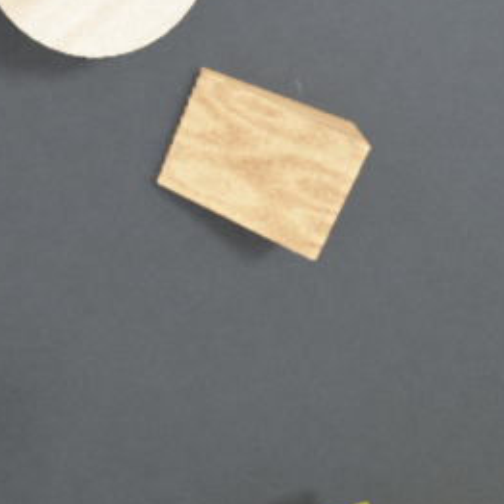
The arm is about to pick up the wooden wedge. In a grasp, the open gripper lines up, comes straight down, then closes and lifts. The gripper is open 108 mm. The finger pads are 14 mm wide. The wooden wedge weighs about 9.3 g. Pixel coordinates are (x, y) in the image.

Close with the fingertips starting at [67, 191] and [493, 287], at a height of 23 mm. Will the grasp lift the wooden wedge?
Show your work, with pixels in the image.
Way in: clear.
Between the pads: nothing. They close 2 mm short of it.
Answer: No
